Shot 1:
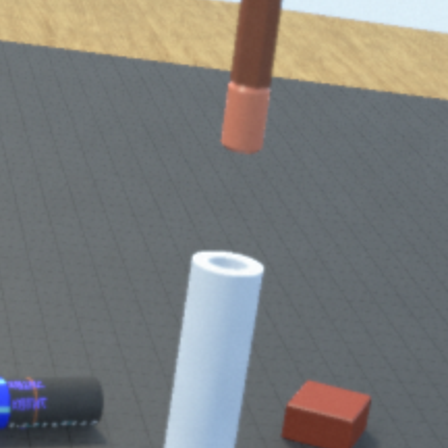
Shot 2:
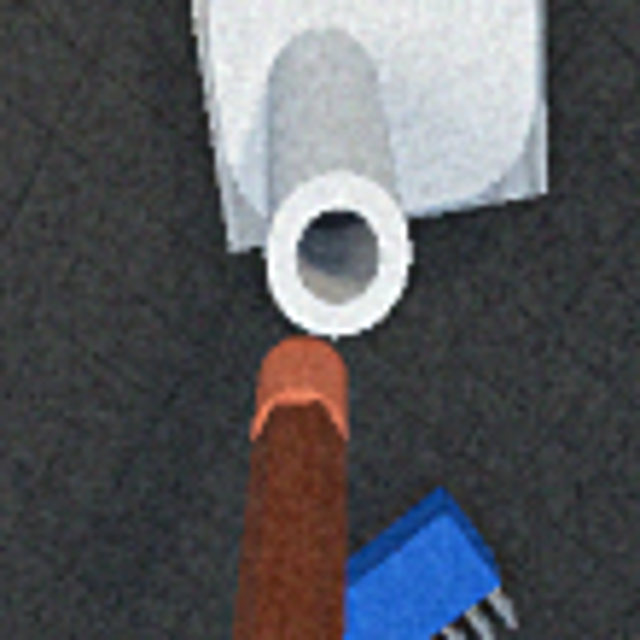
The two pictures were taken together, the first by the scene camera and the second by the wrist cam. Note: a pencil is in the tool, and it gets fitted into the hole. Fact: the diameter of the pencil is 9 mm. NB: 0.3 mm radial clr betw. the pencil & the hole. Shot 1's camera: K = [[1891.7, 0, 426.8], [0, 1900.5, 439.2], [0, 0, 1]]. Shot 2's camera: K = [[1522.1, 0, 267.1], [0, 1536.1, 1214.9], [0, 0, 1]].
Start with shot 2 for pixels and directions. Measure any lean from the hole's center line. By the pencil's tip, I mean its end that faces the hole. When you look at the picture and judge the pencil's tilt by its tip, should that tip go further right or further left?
The tip should go further left.
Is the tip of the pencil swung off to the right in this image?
Yes.
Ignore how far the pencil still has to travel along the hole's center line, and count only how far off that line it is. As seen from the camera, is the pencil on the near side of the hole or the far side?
far
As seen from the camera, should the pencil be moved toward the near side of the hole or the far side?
near
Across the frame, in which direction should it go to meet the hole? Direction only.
right
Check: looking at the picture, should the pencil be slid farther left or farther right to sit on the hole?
Farther right
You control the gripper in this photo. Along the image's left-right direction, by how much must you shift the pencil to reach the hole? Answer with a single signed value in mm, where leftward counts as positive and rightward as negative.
-4.5 mm
